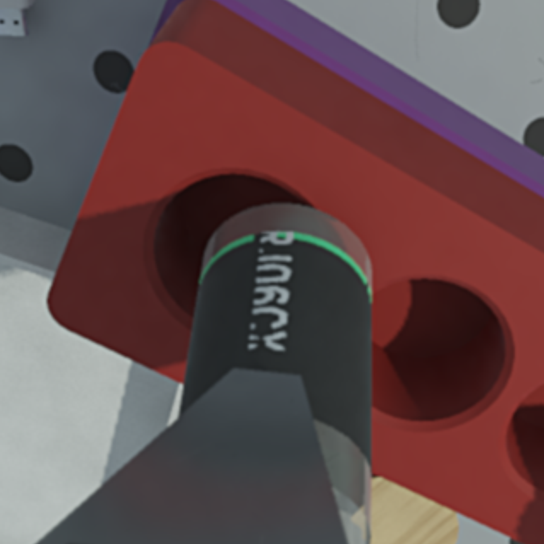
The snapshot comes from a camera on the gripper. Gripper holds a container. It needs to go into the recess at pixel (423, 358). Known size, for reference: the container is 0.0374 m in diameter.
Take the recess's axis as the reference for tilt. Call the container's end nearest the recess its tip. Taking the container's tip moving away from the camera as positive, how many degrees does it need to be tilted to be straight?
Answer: 12.2°
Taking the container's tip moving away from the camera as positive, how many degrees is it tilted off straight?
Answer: -12.2°
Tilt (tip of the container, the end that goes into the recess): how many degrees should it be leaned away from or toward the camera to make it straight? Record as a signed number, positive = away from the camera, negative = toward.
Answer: 12.2°
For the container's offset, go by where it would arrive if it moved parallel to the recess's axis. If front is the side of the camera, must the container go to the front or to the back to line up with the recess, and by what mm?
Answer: To the back, 22.7 mm.
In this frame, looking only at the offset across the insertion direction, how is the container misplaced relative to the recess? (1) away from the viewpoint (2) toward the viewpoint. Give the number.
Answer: 2
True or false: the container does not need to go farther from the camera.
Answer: False
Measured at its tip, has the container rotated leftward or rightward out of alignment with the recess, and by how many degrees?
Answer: Leftward, 2.7°
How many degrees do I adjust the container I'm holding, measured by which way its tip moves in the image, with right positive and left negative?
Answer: 2.7°
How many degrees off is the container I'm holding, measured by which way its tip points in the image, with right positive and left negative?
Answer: -2.7°
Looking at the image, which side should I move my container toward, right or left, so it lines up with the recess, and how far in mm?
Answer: Right, 33.0 mm
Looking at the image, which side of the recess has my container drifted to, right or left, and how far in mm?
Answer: Left, 33.0 mm
